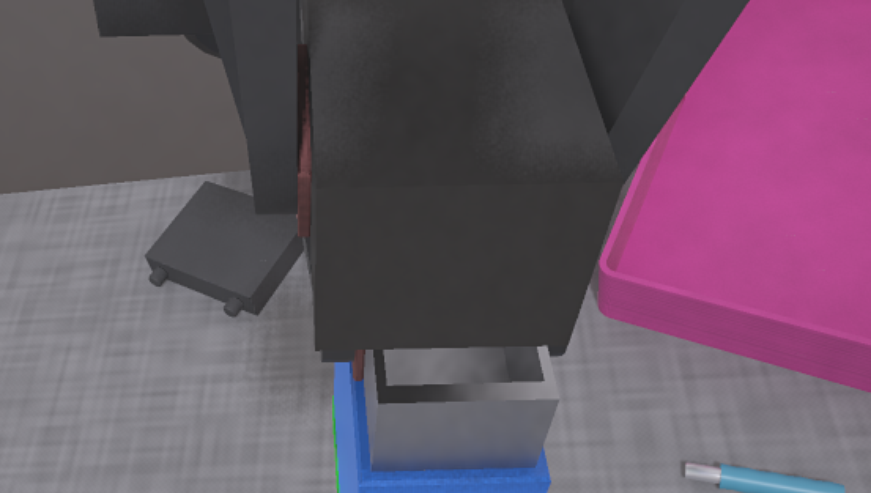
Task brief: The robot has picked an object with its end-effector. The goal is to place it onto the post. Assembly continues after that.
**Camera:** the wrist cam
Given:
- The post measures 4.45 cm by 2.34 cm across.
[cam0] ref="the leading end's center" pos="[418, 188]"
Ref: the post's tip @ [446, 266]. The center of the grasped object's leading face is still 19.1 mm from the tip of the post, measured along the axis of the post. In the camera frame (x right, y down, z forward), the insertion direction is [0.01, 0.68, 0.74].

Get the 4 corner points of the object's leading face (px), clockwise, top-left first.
[303, 67], [497, 63], [567, 347], [314, 352]
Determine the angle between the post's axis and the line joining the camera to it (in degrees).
39.6°
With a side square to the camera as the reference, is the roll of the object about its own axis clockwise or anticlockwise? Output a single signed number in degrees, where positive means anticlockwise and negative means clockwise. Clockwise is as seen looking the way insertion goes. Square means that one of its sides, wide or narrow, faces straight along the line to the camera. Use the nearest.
10.8
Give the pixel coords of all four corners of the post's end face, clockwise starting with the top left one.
[355, 159], [501, 155], [559, 399], [378, 403]
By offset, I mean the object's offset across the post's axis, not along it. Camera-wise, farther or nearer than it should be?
Nearer
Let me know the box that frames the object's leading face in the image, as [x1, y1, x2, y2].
[303, 63, 567, 352]
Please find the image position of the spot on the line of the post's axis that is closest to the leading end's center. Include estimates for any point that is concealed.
[461, 173]
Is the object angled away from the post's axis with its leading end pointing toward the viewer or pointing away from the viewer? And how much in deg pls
0.0°
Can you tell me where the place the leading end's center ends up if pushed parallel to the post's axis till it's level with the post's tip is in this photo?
[407, 281]
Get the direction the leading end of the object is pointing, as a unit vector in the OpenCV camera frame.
[0.01, 0.68, 0.74]
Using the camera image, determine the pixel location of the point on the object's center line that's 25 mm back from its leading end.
[436, 30]
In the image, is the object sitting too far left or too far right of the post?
Left
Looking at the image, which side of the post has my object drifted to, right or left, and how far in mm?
Left, 5.2 mm
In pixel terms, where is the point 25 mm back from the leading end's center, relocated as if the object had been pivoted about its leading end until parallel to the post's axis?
[436, 30]
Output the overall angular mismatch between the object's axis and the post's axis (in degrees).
0.0°
